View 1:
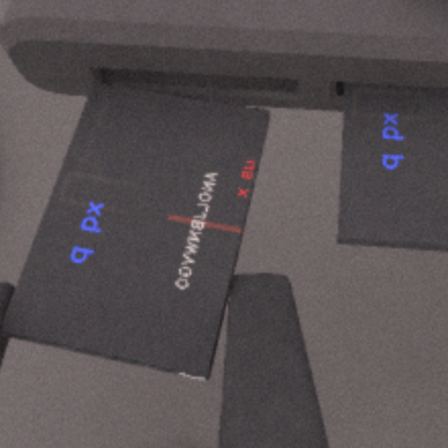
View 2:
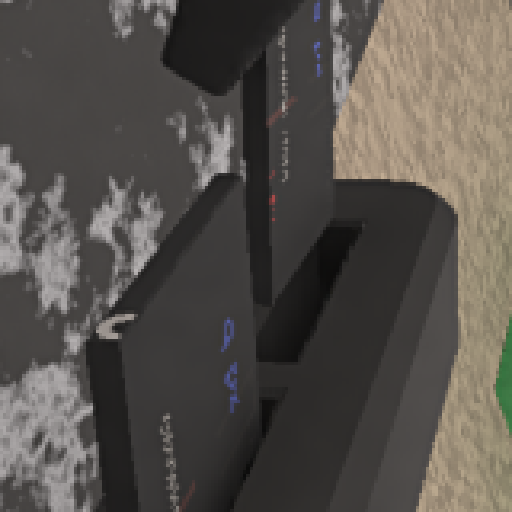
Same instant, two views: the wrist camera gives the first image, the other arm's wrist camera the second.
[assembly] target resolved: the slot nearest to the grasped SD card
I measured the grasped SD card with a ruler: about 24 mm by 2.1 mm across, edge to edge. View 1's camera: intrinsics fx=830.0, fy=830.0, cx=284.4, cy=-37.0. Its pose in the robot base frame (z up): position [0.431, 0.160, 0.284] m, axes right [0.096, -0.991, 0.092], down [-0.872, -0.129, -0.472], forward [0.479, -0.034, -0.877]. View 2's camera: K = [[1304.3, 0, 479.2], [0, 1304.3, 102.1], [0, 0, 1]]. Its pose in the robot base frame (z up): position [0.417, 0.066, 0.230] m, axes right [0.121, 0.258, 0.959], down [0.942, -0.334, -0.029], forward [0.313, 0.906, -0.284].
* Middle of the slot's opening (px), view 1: (197, 83)
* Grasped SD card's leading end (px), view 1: (181, 98)
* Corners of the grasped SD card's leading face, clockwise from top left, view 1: (94, 80), (269, 109), (270, 116), (97, 87)
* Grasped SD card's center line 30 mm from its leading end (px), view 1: (108, 337)
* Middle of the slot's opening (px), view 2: (306, 282)
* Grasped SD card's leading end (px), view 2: (295, 256)
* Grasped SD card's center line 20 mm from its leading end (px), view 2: (290, 45)
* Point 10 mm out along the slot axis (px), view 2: (300, 182)
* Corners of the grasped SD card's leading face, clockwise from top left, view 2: (314, 215), (334, 216), (272, 306), (248, 304)
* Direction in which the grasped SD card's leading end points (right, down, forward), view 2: [-0.01, 0.97, 0.23]
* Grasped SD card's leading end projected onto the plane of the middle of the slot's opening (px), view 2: (296, 271)
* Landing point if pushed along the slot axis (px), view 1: (183, 88)
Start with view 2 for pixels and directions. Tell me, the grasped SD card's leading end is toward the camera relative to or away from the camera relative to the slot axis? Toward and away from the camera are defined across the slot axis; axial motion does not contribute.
Away
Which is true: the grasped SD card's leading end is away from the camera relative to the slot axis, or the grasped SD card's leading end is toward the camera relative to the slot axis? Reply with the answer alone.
Away
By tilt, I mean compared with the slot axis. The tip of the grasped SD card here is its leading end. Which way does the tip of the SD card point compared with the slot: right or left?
Left
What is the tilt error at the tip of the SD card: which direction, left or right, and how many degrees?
Left, 2.1°
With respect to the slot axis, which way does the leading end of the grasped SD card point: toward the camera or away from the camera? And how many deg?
Toward, 6.4 deg
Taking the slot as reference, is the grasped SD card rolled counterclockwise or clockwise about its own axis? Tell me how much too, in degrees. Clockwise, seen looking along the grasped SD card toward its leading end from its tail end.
Counterclockwise, 0.4 deg
